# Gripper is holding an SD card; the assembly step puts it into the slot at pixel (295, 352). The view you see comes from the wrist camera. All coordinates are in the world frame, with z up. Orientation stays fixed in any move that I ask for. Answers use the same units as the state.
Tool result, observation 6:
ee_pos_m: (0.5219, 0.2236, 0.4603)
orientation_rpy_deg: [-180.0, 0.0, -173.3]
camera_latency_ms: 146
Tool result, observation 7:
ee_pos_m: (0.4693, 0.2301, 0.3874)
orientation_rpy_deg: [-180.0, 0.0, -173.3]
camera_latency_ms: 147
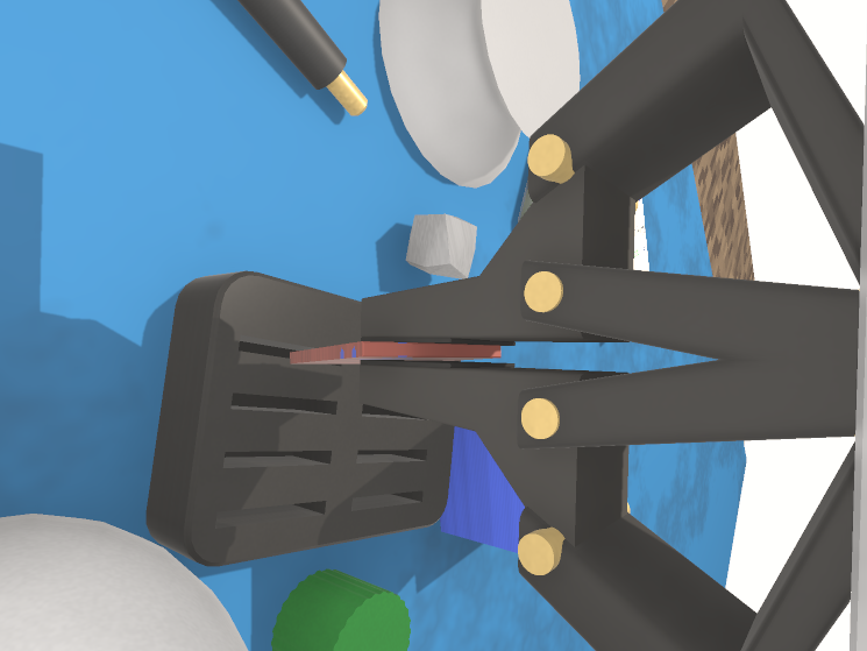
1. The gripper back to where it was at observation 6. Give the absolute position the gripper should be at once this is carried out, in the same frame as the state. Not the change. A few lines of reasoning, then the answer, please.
Now at (0.4693, 0.2301, 0.3874)
Move by (0.0526, -0.0065, 0.0729)
x: 0.4693 + 0.0526 = 0.5219
y: 0.2301 - 0.0065 = 0.2236
z: 0.3874 + 0.0729 = 0.4603
Answer: (0.5219, 0.2236, 0.4603)
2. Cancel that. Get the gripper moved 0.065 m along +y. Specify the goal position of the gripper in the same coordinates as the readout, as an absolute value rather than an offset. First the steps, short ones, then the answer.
Now at (0.4693, 0.2301, 0.3874)
Move by (0.0000, 0.0650, 0.0000)
x: 0.4693 + 0.0000 = 0.4693
y: 0.2301 + 0.0650 = 0.2951
z: 0.3874 + 0.0000 = 0.3874
Answer: (0.4693, 0.2951, 0.3874)
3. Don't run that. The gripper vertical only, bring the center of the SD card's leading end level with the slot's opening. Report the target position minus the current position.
(0.0000, 0.0000, -0.0094)
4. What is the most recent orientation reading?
[-180.0, 0.0, -173.3]
